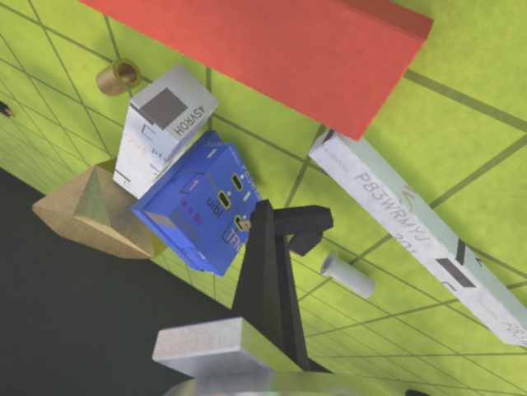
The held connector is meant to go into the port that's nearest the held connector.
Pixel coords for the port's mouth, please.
(239, 223)
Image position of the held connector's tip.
(242, 225)
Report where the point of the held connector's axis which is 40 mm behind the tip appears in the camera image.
(324, 218)
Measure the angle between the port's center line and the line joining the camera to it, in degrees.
50.4°
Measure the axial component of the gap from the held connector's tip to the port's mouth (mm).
4.5 mm
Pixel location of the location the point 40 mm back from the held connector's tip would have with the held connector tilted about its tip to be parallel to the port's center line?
(317, 242)
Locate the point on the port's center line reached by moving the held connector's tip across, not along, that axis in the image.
(246, 224)
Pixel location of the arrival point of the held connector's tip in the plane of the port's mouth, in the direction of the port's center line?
(235, 224)
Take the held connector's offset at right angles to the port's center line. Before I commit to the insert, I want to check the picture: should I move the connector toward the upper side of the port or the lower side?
Move it toward the upper side in the picture.
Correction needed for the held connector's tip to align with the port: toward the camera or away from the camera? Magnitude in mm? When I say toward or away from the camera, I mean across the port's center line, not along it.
Away, 3.0 mm
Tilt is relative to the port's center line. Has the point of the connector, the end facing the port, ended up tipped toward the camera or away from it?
Toward the camera
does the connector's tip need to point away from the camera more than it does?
yes
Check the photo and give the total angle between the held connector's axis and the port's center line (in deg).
19.0°
